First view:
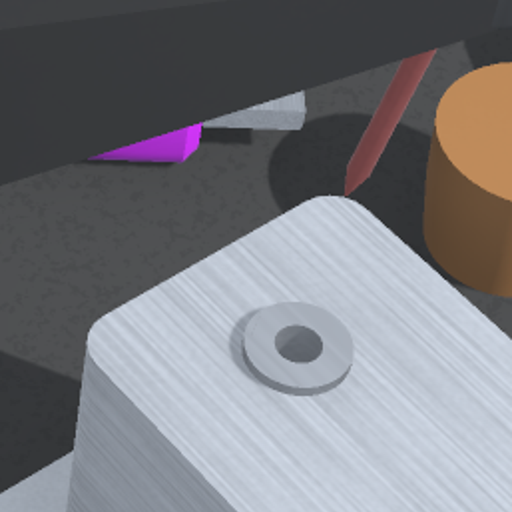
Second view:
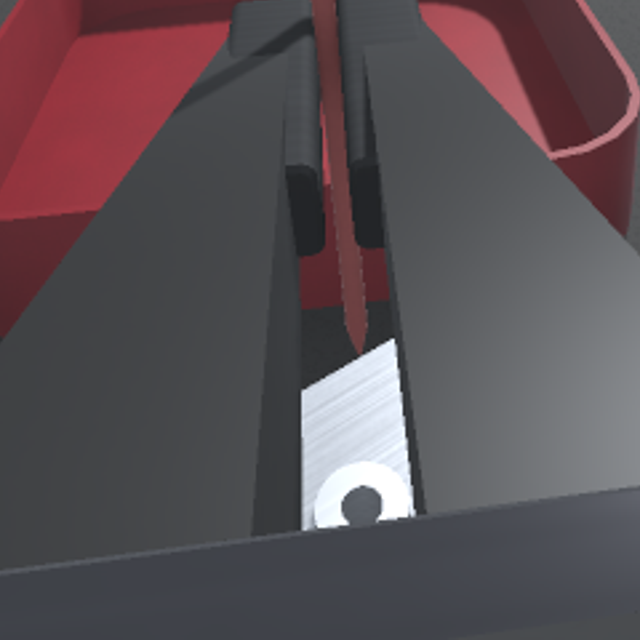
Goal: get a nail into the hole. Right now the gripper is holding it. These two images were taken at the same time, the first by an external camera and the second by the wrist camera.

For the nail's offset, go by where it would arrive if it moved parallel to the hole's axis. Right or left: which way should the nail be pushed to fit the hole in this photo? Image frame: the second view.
It should be pushed to the left.

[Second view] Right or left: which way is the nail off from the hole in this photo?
It's off to the right.

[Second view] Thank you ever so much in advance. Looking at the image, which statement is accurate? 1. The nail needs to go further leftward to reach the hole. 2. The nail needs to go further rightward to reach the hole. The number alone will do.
1

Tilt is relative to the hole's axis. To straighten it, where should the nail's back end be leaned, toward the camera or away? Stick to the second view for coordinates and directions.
It should be leaned toward the camera.
